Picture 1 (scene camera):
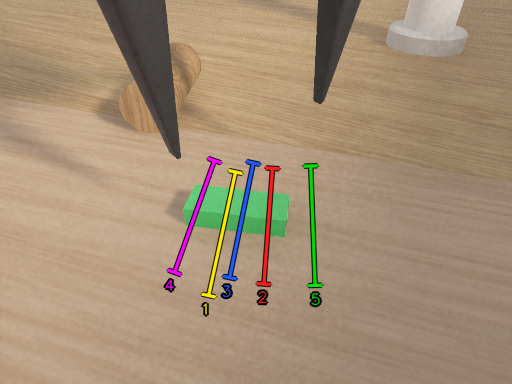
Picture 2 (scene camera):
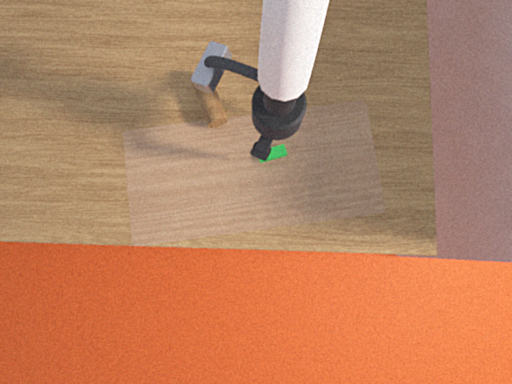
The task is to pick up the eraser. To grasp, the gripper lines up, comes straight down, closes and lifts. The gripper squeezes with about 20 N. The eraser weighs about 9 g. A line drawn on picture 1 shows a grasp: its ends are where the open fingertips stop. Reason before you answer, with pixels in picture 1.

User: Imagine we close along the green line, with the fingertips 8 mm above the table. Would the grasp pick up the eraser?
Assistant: Open fingertips: (315, 285) and (310, 165)
Way in: clear.
Between the pads: nothing. They close 9 mm to the side of it.
Answer: No
